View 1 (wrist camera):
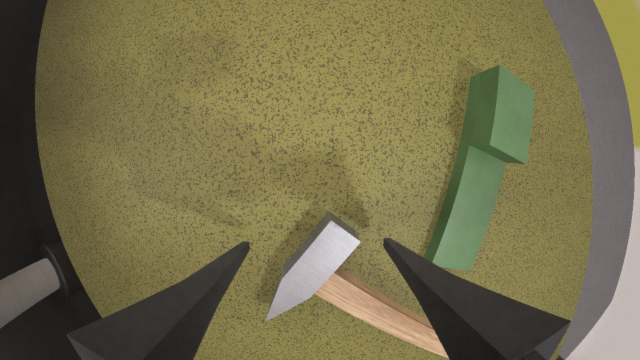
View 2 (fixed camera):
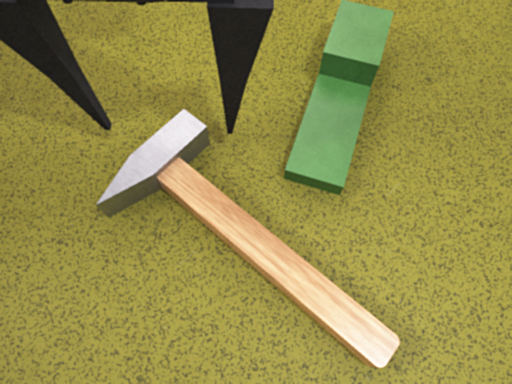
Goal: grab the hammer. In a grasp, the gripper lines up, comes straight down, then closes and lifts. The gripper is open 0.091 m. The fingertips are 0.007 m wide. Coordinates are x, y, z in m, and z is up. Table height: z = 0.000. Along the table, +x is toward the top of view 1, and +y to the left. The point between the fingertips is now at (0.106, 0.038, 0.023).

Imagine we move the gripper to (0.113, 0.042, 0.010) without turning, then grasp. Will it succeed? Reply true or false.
false

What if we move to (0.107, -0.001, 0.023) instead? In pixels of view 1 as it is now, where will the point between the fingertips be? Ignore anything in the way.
(374, 241)

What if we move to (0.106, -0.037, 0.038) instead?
(430, 248)

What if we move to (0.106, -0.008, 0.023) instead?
(384, 243)

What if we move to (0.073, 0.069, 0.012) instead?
(275, 278)

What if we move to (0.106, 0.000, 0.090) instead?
(408, 301)
